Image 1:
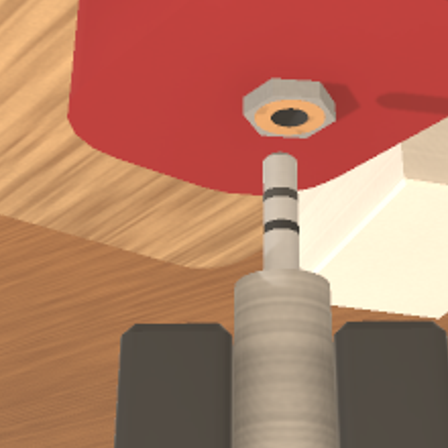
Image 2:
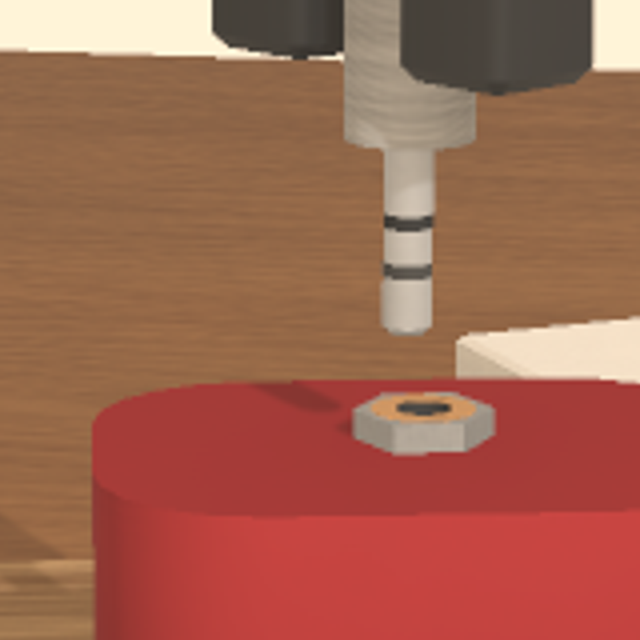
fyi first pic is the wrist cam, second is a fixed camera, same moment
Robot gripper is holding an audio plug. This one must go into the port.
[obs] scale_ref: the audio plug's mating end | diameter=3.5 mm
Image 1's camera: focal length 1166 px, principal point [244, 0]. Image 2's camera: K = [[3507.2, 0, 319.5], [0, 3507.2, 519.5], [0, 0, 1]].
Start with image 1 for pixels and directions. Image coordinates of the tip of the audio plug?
[279, 157]
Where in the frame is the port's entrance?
[289, 117]
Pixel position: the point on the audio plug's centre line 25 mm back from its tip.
[284, 402]
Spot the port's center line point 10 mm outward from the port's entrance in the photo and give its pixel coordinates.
[292, 201]
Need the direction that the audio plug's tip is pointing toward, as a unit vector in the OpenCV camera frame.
[0.00, -0.82, 0.58]
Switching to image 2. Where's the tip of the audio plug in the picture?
[407, 332]
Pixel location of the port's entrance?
[423, 408]
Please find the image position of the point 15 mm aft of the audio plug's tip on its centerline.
[409, 124]
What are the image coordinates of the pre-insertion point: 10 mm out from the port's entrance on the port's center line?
[424, 273]
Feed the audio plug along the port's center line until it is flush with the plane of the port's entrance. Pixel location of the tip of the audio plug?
[406, 418]
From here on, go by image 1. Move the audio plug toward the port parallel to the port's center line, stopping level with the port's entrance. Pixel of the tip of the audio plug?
[278, 104]
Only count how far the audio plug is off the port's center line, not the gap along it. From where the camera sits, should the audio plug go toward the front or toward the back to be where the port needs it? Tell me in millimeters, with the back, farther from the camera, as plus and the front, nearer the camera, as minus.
+2.9 mm
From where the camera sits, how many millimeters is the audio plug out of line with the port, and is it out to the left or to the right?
1.2 mm, to the left
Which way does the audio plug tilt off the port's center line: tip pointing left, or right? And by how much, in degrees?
0°
